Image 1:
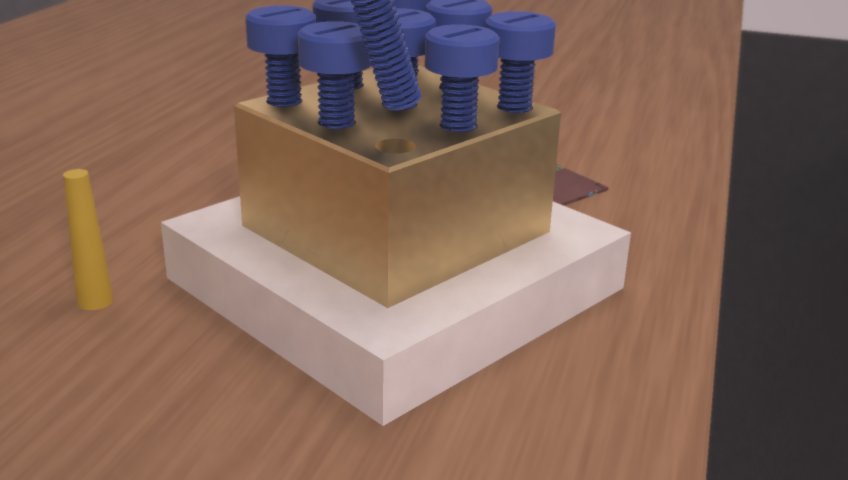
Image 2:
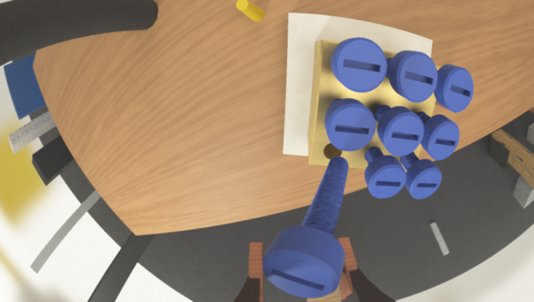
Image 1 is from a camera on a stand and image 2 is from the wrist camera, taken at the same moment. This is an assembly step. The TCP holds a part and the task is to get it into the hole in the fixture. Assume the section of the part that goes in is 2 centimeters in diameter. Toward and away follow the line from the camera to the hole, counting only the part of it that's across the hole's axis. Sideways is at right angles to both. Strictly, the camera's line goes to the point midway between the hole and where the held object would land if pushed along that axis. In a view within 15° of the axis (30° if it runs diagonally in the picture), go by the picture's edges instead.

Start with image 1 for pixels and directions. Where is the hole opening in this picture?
(395, 145)
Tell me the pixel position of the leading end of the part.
(402, 101)
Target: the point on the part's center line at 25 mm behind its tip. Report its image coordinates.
(388, 55)
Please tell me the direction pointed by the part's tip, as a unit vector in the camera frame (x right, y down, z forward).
[0.25, 0.80, 0.55]
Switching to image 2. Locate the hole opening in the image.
(333, 151)
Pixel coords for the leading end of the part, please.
(338, 165)
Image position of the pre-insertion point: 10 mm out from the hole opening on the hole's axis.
(334, 156)
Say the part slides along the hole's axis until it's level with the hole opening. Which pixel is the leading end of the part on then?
(335, 153)
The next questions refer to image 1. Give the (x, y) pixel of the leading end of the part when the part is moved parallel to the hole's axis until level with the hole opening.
(402, 145)
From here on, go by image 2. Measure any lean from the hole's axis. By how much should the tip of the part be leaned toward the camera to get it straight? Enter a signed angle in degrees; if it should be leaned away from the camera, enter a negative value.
12°
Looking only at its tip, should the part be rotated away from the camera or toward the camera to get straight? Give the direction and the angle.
Toward the camera, 12°
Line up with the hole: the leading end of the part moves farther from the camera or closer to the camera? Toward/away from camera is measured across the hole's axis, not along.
closer
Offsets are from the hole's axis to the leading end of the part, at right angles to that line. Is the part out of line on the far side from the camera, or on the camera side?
On the far side from the camera, 3 mm.
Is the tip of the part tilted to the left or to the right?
The tip is tilted to the right.
